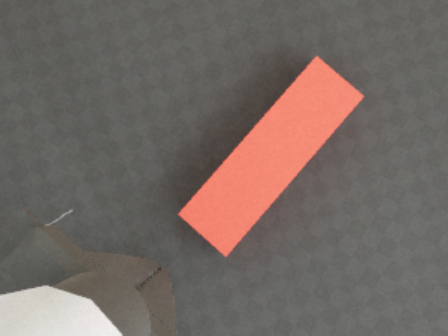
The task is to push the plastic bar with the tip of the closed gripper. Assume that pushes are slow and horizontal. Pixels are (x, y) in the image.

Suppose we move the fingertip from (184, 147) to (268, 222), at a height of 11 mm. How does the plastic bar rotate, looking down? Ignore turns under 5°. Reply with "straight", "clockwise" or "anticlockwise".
anticlockwise
